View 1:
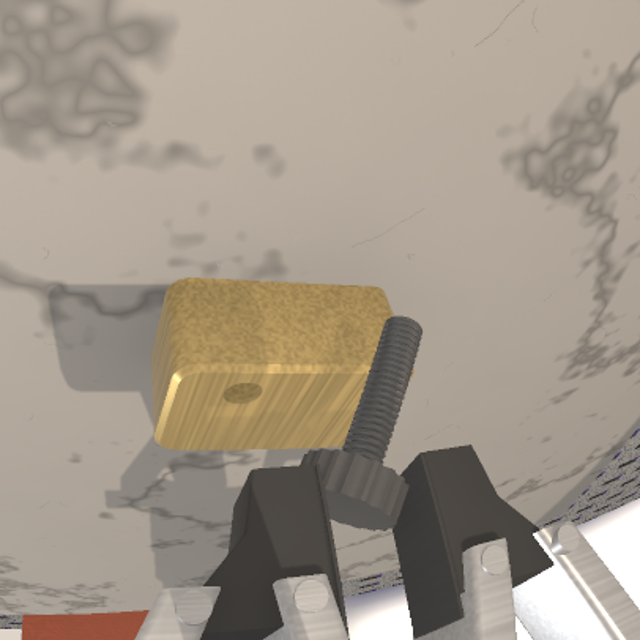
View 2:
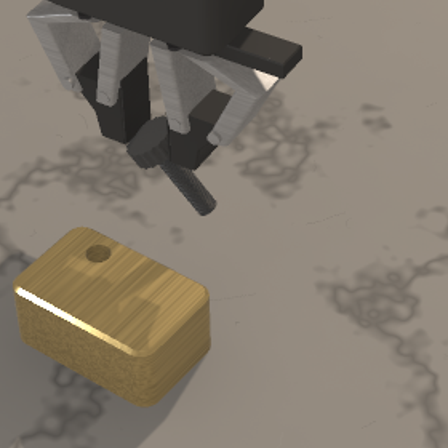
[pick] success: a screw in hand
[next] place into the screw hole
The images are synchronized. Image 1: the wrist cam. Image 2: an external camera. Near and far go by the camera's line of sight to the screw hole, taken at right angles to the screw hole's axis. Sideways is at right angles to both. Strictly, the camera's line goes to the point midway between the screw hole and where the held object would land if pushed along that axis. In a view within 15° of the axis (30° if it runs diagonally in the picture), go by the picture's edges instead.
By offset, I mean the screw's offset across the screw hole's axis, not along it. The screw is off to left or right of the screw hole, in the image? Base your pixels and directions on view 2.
Right
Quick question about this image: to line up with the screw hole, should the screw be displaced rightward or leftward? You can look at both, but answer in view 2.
It should be displaced leftward.
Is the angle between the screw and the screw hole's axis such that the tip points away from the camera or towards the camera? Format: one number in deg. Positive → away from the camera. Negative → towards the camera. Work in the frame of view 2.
-7.3
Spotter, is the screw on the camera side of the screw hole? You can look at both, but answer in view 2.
No
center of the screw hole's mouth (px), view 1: (242, 393)
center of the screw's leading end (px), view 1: (403, 327)
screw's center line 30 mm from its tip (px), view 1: (356, 470)
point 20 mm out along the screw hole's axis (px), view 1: (254, 471)
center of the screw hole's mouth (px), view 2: (98, 253)
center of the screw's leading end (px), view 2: (208, 208)
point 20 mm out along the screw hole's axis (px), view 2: (94, 211)
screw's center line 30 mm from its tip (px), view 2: (161, 150)
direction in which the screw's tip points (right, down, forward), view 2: [0.55, 0.65, 0.52]
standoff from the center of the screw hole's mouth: 7.6 mm
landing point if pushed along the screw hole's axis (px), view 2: (208, 224)
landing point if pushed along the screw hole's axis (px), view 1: (392, 297)
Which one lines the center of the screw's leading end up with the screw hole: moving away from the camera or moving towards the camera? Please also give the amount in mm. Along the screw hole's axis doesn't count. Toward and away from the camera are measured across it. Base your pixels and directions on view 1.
away, 19.8 mm
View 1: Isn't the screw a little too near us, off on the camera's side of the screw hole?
Yes
